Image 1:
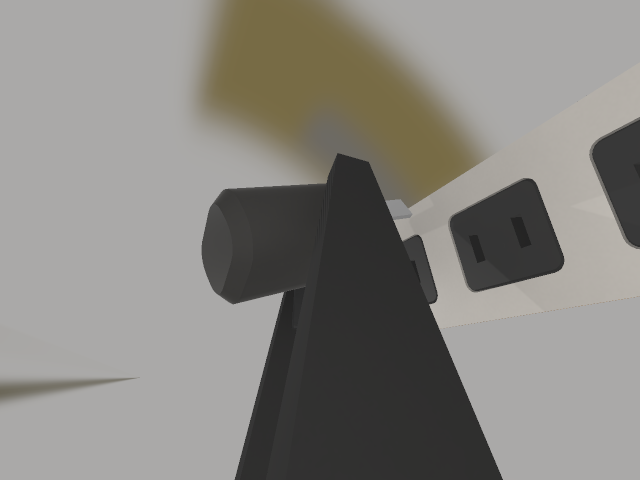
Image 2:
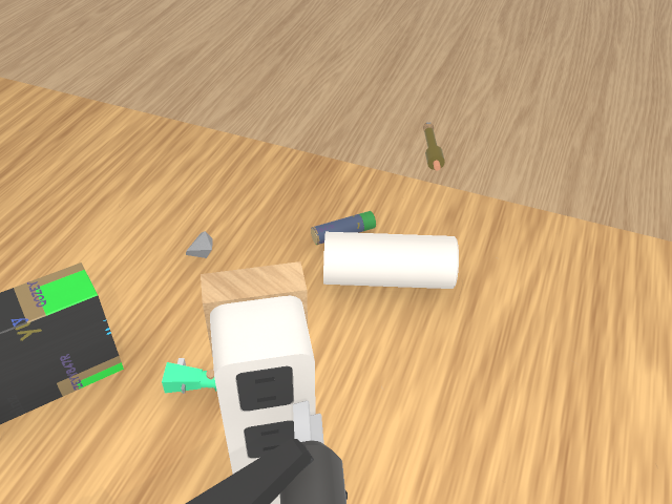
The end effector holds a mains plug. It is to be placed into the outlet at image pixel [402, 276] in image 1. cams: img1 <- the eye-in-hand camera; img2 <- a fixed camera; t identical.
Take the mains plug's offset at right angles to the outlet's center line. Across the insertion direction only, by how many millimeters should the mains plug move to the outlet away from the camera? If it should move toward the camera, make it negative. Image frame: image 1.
+6.0 mm
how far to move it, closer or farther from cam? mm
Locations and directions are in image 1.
farther, 6.0 mm
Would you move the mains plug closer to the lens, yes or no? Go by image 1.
No
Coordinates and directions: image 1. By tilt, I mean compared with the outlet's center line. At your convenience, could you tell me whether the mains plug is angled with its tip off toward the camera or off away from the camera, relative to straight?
Away
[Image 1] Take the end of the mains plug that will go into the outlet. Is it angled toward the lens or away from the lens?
Away from the lens
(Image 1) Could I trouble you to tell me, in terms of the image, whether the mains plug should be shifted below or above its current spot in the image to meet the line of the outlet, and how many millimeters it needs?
Below, 17.0 mm
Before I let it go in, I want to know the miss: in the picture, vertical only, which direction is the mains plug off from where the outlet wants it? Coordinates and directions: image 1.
Up
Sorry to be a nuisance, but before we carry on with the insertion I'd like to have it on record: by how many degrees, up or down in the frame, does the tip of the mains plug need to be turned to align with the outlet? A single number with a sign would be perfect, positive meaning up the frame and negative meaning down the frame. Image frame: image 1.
-4°
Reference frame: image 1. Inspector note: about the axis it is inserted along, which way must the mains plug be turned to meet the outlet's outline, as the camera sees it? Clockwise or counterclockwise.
clockwise
